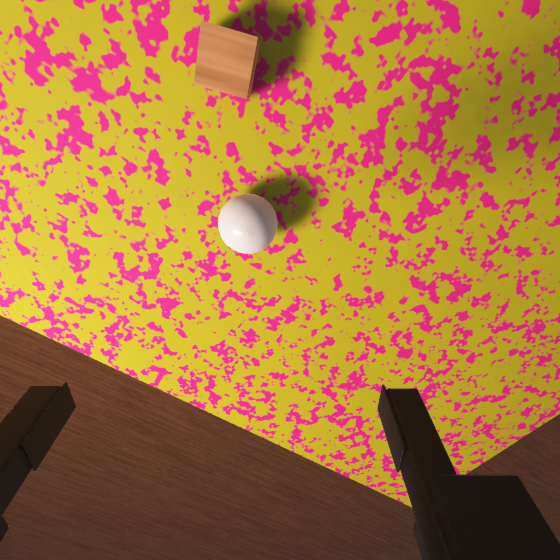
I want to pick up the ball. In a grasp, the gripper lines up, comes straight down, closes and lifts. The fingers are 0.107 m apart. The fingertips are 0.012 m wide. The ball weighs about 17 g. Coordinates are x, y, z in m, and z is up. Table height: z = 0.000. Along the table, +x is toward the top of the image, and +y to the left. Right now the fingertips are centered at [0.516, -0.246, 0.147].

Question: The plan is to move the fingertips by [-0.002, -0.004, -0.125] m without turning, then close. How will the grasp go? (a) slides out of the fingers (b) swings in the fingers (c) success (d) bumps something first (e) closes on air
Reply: a

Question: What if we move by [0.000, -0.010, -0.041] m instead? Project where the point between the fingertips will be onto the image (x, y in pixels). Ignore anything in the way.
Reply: [260, 326]

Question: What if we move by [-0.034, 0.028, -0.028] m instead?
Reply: [178, 404]

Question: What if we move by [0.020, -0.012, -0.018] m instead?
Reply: [261, 318]

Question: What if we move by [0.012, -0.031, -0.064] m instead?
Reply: [304, 278]
